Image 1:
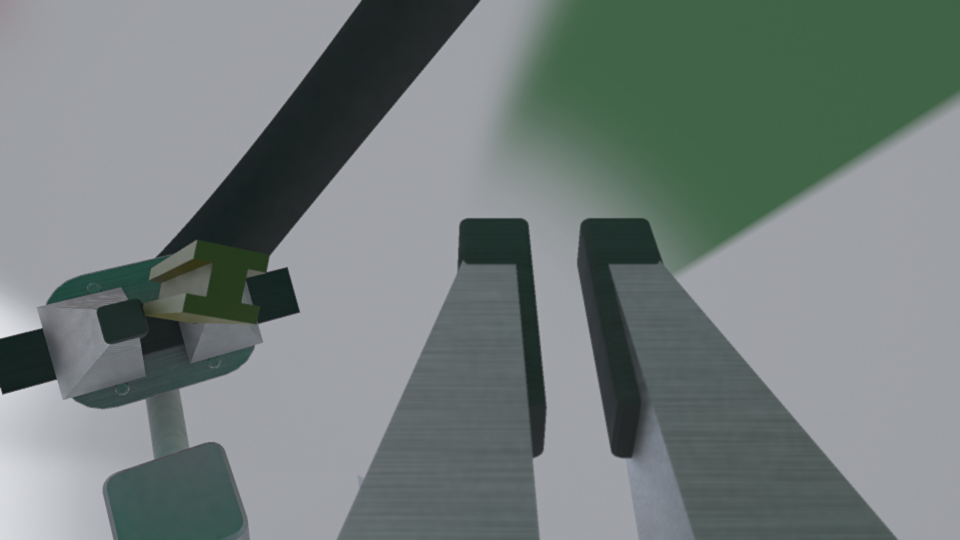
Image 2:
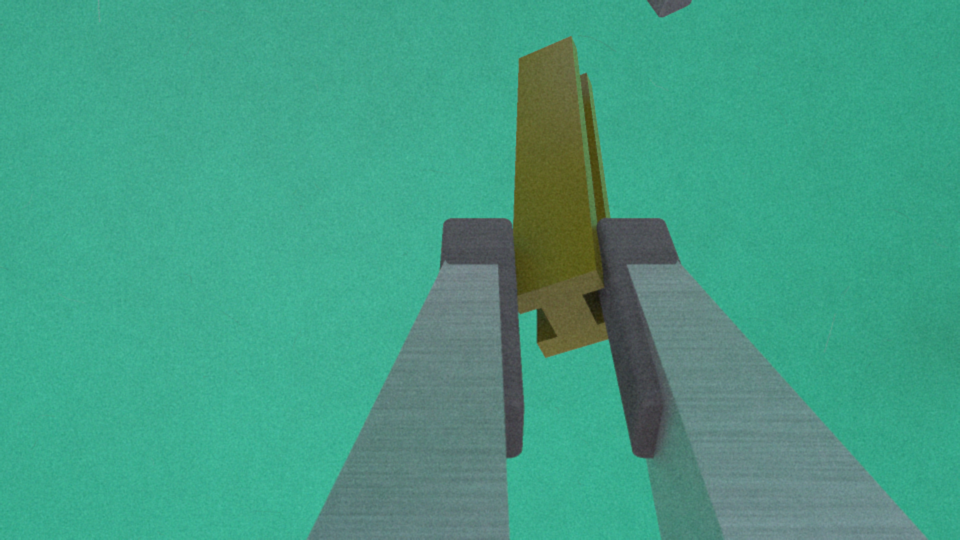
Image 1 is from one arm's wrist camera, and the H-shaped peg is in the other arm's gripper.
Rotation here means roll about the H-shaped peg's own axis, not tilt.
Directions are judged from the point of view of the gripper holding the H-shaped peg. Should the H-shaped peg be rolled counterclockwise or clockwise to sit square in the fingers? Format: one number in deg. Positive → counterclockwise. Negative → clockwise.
-25.5
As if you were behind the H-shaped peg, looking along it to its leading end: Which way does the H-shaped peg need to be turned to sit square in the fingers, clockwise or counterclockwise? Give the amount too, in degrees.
25.5 degrees clockwise
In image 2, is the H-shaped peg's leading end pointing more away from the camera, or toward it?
Away
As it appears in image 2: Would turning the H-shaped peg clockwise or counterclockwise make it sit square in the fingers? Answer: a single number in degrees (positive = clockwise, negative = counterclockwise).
25.5
